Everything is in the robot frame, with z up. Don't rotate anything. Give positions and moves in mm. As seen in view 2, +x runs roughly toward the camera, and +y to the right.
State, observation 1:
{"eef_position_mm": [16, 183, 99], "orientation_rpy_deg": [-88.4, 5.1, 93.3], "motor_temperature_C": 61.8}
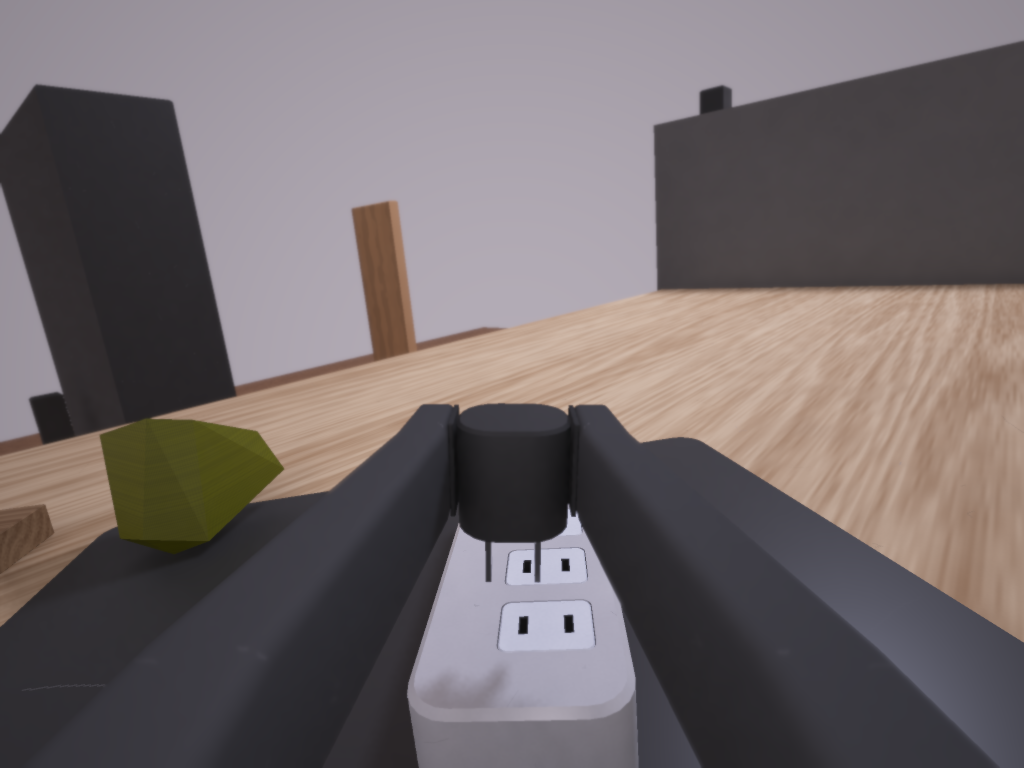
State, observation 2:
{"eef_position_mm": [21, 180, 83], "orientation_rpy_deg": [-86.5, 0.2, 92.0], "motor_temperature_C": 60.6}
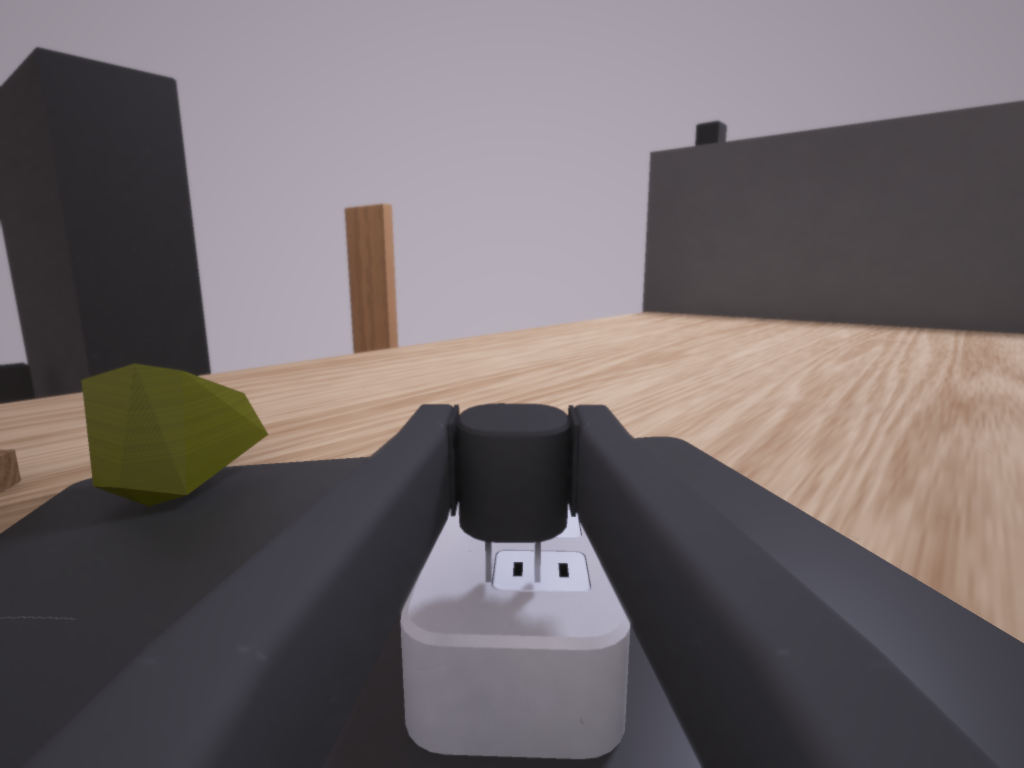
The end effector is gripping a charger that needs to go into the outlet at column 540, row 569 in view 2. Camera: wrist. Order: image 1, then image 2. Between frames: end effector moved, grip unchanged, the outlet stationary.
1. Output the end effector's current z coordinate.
83
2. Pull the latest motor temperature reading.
60.6 C
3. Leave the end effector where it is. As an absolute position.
[21, 180, 83]
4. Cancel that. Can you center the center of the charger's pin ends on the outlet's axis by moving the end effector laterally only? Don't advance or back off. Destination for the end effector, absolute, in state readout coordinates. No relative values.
[13, 187, 83]
